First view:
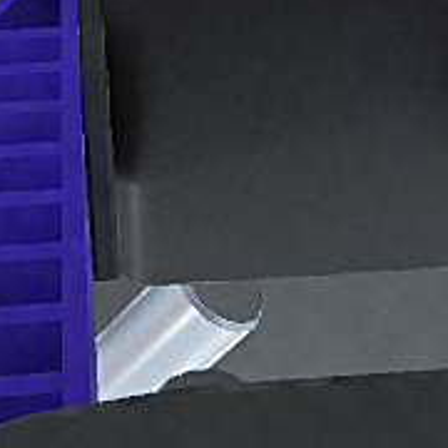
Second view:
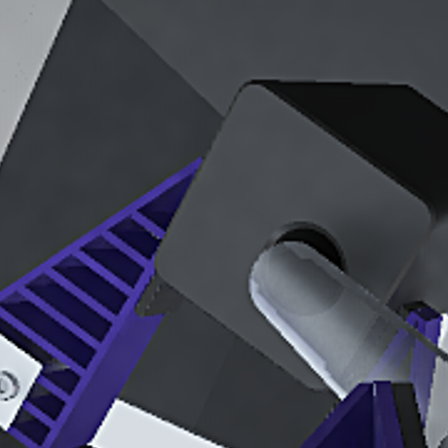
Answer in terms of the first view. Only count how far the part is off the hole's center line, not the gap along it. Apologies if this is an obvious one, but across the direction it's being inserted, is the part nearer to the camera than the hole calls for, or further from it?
further
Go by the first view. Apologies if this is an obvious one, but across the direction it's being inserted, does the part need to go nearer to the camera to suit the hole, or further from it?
nearer
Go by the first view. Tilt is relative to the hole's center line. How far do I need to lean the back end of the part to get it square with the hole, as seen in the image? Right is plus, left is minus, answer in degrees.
35.6°
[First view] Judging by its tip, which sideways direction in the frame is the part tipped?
Right
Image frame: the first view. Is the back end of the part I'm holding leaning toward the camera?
No.
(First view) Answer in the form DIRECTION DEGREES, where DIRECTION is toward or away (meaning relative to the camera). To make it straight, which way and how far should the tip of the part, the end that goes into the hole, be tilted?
away 11.4
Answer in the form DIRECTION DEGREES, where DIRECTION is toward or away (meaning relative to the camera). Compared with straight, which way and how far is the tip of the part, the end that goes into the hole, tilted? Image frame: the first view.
toward 11.4
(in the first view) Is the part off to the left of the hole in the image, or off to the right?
It's off to the left.
